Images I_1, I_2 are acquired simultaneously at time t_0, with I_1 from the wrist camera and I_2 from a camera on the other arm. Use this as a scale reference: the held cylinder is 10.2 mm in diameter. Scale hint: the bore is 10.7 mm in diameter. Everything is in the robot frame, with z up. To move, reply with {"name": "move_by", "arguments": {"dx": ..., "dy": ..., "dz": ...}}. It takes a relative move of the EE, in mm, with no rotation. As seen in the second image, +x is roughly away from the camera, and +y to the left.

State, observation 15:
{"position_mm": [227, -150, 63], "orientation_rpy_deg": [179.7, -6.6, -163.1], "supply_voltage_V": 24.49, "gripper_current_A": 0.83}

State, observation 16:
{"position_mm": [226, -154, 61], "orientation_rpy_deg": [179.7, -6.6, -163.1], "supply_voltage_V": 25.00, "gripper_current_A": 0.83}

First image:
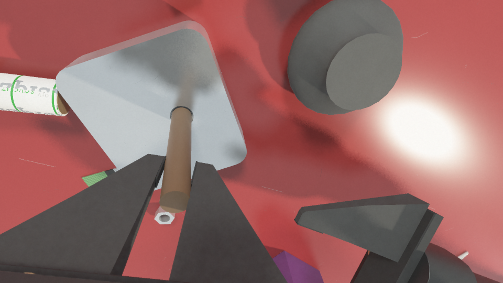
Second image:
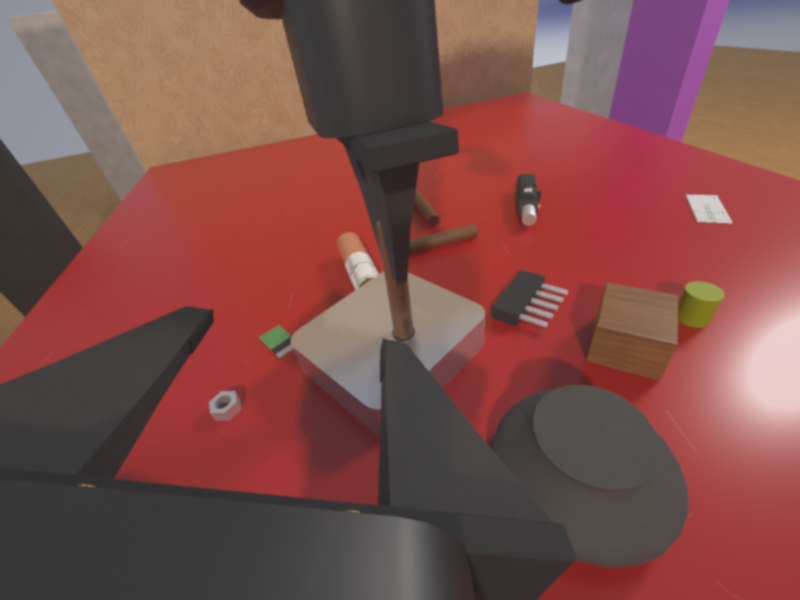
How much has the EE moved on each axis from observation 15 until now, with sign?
[-1, -4, -2]
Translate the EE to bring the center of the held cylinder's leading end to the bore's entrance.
{"name": "move_by", "arguments": {"dx": 0, "dy": 0, "dz": 0}}
